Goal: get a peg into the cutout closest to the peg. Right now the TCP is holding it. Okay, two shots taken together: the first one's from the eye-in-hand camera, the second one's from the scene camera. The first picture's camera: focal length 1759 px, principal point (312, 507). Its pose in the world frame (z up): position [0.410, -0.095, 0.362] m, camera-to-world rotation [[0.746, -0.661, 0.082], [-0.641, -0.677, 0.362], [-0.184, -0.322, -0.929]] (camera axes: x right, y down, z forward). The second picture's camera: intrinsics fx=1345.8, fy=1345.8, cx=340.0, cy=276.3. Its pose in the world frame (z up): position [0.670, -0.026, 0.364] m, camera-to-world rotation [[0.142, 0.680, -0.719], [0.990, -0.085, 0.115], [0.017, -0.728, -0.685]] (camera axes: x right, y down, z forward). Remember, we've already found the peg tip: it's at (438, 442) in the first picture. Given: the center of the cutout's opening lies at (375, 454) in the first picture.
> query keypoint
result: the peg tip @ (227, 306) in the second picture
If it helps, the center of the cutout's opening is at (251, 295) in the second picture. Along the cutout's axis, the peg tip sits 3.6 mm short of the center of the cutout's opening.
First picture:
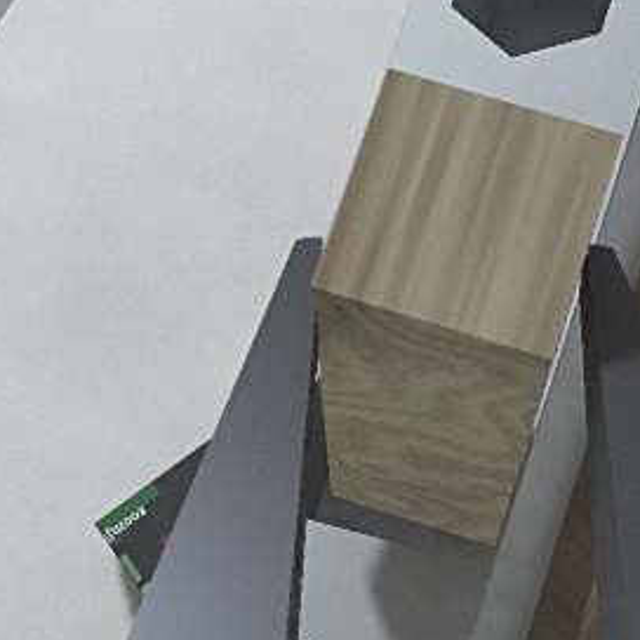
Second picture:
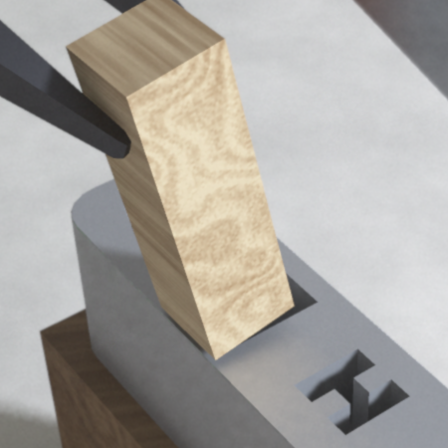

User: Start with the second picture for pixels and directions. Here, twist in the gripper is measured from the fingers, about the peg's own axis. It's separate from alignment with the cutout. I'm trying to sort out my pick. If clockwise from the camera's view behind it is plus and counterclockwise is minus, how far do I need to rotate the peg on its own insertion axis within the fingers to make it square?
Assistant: -16°
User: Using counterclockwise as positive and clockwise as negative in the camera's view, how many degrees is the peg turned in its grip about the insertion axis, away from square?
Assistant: -16°
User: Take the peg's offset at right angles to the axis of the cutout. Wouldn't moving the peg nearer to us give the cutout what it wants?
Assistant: No
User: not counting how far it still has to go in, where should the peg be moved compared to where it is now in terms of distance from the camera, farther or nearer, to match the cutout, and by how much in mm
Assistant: farther, 7 mm
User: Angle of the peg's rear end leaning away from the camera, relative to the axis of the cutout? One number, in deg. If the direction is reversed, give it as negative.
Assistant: -3
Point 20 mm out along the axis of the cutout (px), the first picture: (351, 397)
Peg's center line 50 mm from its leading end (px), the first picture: (455, 312)
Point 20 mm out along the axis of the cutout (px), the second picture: (248, 232)
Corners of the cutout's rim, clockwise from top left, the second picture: (184, 289), (261, 251), (318, 302), (239, 344)
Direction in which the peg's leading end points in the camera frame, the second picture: [0.14, 0.67, 0.73]
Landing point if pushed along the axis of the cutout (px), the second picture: (227, 317)
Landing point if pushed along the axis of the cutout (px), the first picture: (441, 451)
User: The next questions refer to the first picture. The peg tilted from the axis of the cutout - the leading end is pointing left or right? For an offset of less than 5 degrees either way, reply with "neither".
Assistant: Left
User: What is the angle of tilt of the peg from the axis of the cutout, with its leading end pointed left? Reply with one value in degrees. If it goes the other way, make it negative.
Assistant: 6
